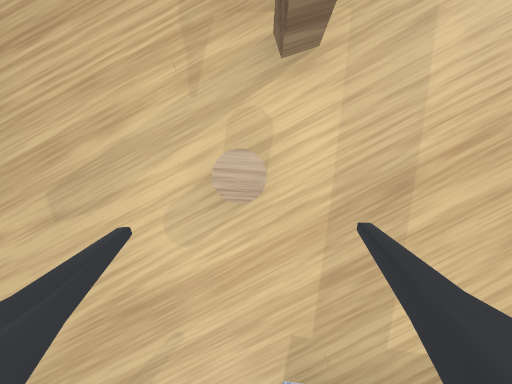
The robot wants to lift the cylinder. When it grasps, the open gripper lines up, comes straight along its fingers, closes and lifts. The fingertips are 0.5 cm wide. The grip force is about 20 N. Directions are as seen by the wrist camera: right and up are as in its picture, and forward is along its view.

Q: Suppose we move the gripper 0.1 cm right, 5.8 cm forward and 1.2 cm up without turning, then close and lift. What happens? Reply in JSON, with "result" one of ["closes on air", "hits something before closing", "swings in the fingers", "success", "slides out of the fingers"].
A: {"result": "slides out of the fingers"}

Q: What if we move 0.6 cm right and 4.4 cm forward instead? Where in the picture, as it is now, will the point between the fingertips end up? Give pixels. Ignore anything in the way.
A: (255, 217)

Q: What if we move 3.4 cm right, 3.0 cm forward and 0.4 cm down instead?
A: (301, 227)

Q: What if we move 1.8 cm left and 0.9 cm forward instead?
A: (208, 225)

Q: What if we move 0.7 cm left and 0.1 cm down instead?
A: (227, 231)
